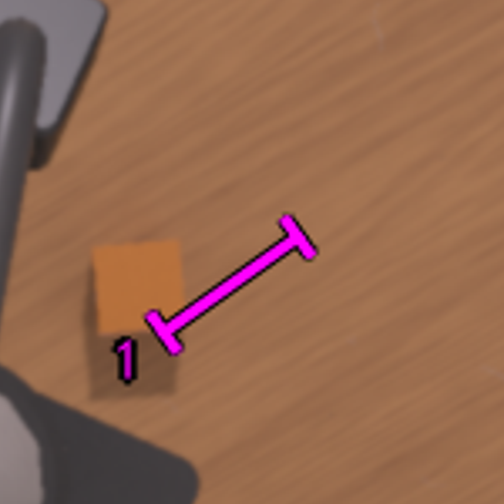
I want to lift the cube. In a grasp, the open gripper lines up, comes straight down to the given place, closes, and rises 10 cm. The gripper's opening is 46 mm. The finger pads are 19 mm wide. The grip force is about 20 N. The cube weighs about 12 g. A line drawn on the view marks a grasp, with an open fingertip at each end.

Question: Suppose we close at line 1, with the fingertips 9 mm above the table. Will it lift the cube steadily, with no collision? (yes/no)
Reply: no
